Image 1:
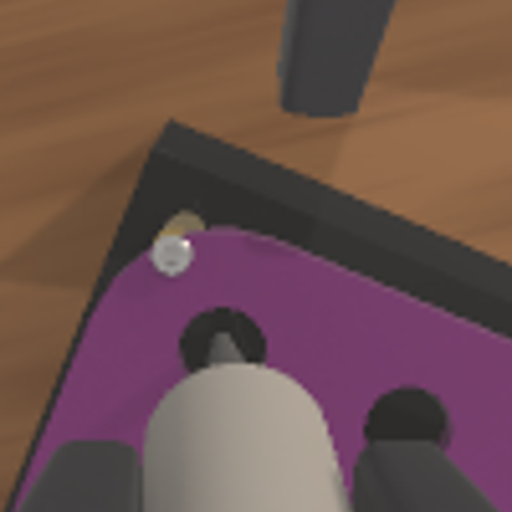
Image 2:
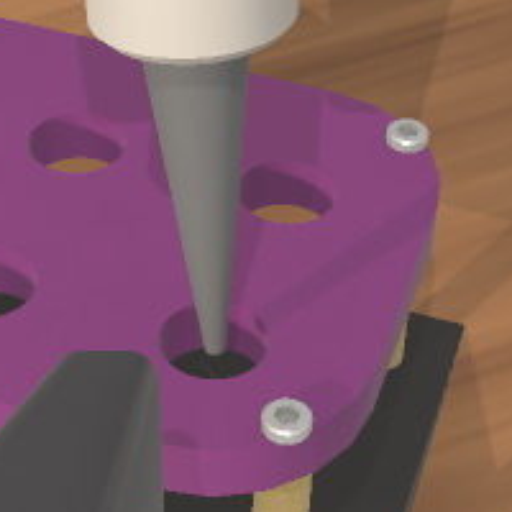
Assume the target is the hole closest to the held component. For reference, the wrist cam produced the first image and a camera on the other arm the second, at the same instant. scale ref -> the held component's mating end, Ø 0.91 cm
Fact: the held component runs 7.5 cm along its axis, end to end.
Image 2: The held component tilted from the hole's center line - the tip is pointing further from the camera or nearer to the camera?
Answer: nearer

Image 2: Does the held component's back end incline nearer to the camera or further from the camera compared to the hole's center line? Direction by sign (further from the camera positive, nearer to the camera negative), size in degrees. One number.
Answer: 9

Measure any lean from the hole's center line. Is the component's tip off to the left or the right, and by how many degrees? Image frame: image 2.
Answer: The right, 4°

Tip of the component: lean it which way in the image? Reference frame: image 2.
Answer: Left

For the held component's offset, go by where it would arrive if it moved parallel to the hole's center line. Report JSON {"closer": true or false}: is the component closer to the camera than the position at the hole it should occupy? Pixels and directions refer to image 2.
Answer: {"closer": true}

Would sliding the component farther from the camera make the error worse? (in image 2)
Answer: No
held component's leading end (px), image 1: x=222, y=339
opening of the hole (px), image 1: x=222, y=352
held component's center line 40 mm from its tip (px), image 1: x=241, y=486
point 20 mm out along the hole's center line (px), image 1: x=217, y=386
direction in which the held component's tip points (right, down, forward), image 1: [0.00, -0.31, 0.95]
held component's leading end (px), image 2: x=215, y=348
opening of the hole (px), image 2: x=213, y=339
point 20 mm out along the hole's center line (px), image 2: x=218, y=162
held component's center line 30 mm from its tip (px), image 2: x=194, y=38
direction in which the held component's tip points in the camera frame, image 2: [0.02, 0.84, 0.54]
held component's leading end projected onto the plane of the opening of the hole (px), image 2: x=215, y=351
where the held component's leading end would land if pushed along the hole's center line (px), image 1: x=222, y=339
